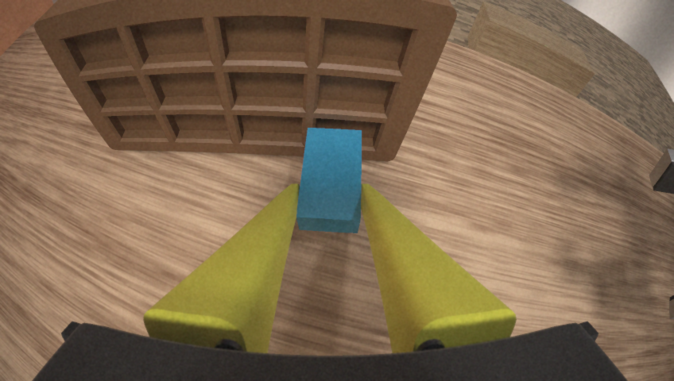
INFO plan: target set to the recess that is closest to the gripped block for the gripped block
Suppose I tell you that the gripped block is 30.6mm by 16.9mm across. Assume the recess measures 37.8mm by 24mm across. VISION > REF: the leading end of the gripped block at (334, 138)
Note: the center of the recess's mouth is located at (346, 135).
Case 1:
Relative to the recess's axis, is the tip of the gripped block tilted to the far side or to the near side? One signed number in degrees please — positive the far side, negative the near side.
1

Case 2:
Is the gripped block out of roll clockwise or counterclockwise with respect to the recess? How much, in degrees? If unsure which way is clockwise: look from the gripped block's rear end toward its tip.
Counterclockwise, 5°

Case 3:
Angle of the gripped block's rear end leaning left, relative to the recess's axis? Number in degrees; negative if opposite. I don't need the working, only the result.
3

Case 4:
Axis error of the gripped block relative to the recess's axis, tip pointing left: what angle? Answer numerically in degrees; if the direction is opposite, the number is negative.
-3

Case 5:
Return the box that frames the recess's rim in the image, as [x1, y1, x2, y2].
[314, 120, 382, 149]

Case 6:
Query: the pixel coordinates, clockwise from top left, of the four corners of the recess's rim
(316, 120), (382, 125), (373, 149), (314, 145)

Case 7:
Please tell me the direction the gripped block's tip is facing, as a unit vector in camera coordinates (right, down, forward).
[0.06, -0.87, 0.50]

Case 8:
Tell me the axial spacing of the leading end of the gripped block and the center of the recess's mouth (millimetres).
2.7 mm

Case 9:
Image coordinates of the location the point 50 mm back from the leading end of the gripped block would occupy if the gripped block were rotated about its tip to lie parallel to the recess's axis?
(334, 216)

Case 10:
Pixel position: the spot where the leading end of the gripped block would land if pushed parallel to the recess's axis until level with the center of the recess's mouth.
(334, 134)

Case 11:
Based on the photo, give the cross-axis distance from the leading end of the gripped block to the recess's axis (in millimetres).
7.3 mm

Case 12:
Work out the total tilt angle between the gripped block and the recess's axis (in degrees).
3°
